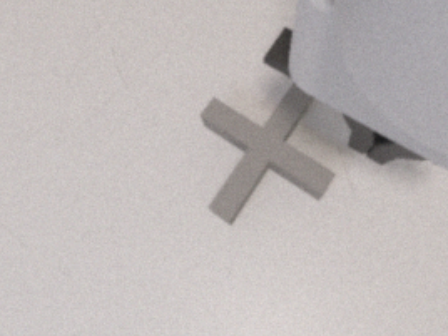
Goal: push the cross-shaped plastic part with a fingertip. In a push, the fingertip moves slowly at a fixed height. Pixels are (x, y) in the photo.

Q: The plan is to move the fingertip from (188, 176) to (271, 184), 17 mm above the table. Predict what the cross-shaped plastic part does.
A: It slides, and turns counterclockwise by about 35° (seen from above).
